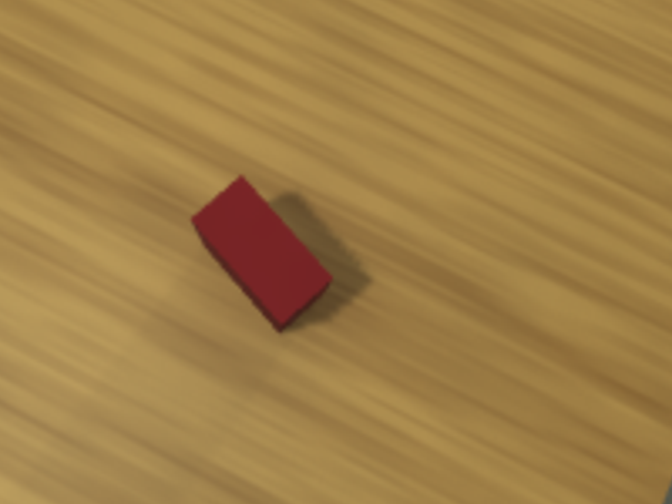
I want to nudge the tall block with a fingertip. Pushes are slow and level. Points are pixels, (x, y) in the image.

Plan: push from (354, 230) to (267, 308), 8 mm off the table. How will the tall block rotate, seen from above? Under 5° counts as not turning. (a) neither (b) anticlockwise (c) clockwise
c
